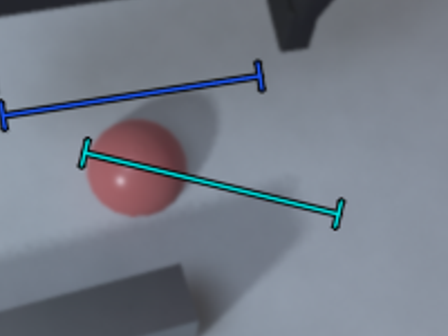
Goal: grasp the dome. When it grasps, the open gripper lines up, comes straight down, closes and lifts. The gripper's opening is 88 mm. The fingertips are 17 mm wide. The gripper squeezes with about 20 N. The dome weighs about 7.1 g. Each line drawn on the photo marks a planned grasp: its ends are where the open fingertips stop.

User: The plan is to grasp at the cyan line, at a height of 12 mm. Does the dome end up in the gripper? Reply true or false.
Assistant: false
